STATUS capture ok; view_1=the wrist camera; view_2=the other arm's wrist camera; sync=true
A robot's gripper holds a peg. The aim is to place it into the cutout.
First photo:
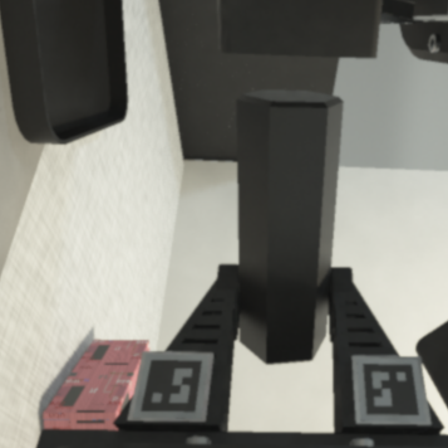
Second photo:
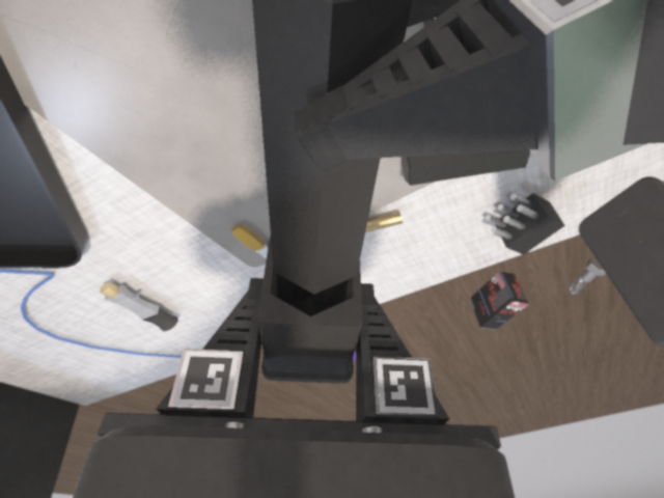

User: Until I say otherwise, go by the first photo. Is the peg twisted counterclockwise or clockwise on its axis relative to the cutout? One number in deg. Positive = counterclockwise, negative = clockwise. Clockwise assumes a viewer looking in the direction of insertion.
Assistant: 0
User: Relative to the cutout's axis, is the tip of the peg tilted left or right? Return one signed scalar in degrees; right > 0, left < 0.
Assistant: 0
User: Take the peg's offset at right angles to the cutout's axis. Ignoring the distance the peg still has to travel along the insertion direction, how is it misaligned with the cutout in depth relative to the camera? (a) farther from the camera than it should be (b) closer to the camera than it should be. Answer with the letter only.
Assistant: b
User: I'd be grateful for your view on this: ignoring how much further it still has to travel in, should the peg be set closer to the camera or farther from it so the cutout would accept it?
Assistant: farther
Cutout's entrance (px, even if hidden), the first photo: x=291, y=52
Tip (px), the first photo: x=291, y=95
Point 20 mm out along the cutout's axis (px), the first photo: x=289, y=136
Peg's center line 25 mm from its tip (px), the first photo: x=288, y=192
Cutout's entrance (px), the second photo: x=312, y=275
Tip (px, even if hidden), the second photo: x=316, y=257
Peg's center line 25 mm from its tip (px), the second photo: x=319, y=194
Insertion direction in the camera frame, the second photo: [-0.07, 0.63, 0.78]
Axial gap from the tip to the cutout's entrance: 10 mm
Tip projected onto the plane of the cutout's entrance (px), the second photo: x=314, y=276
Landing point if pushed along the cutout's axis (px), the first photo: x=292, y=52
